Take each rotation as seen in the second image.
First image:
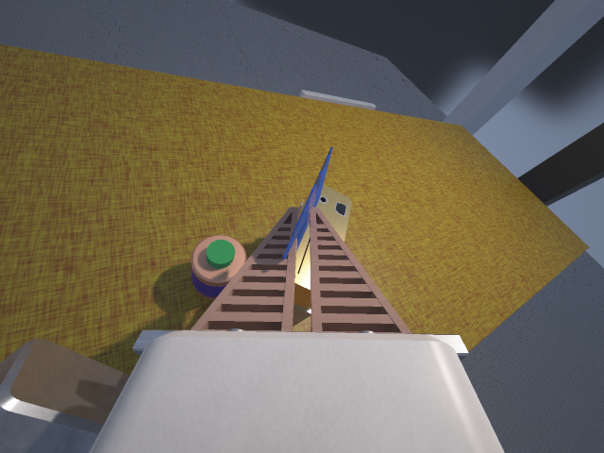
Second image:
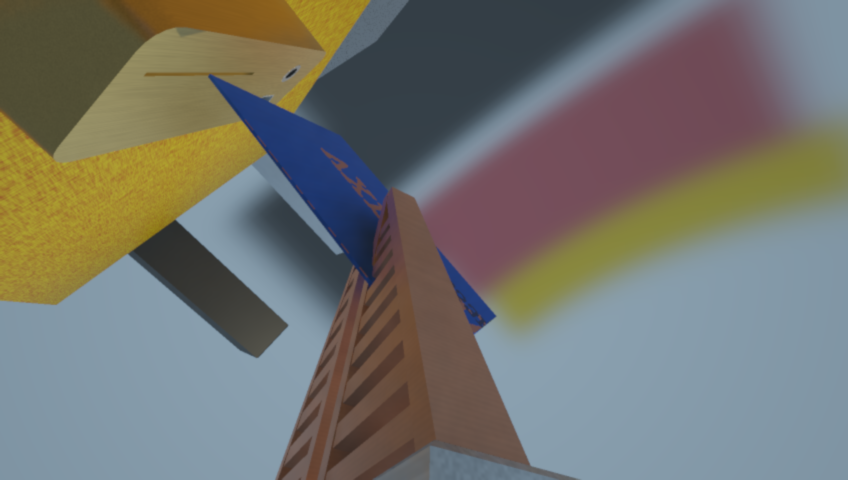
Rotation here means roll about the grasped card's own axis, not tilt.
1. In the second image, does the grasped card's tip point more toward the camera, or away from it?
Away

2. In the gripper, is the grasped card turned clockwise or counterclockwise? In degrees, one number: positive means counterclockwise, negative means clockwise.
-22
